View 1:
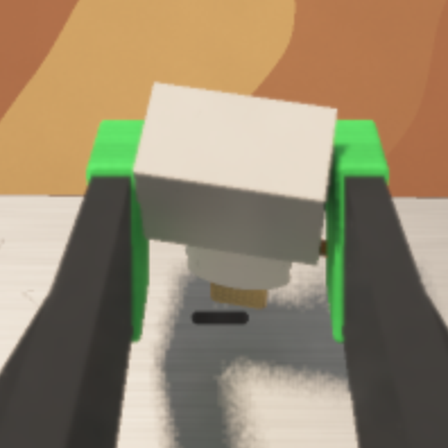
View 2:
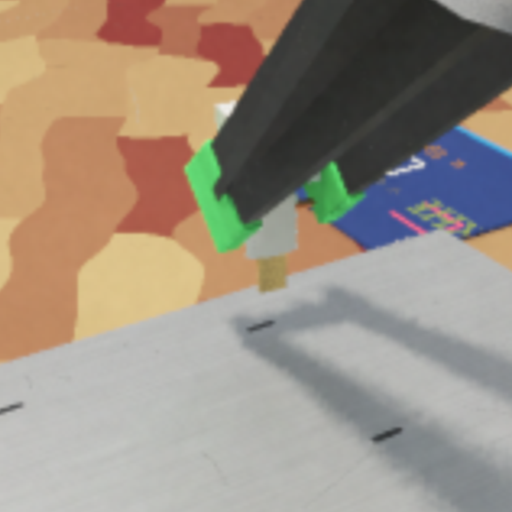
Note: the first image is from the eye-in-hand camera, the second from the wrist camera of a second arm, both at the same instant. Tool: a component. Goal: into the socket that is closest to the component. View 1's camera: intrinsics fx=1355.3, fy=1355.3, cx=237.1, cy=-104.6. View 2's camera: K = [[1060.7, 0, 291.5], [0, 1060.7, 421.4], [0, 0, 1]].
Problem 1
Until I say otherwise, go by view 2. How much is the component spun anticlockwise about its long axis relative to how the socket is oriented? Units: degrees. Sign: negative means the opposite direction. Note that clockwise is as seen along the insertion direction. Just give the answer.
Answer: -9
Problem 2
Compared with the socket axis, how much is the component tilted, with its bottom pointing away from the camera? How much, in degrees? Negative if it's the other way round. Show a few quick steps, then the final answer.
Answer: If it were straight, the component would be seen about 60° from end-on
It's seen about 61° from end-on
Its tail end leans 61 - 60 = 1° further from the camera, so its bottom points nearer to the camera
Final answer: -1
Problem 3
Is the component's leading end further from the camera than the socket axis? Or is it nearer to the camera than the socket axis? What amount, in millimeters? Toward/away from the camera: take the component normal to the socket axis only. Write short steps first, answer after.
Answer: View 2: bottom at [272, 289], socket at [261, 326]
View 1: bottom at [238, 300], socket at [220, 317]
Let g be the gap along the axis, d the offset away from view 2's camera, and s the offset to the right in view 2
s ≈ 2.7 mm
In view 2 it looks 8.2 mm out along the axis: 0.85 g + 0.53 d = 8.2
In view 1 it looks 1.9 mm out along the axis: 0.33 g + 0.78 d - 0.53 s = 1.9
Solving: g = 9.5 mm, d = 0.3 mm
Final answer: 0.3 mm further
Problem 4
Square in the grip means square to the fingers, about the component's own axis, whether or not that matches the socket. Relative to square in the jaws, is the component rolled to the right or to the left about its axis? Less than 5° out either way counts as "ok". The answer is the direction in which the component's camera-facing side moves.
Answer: Left
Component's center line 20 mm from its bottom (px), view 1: [237, 232]
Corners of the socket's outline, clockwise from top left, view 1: [191, 310], [248, 310], [248, 324], [191, 324]
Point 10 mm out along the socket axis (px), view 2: [260, 287]
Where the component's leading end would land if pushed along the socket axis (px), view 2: [272, 325]
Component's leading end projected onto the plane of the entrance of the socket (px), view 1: [238, 326]
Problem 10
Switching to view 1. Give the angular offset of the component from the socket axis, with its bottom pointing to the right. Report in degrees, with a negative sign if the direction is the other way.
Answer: 0
